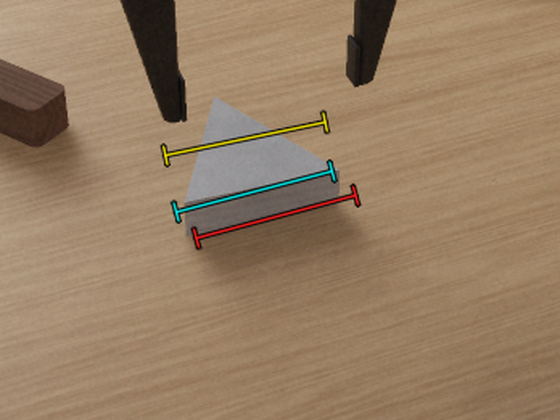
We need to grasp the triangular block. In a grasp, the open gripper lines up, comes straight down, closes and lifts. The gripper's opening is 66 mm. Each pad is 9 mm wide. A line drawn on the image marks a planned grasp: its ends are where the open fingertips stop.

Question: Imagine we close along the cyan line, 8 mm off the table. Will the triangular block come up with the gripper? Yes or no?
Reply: Yes
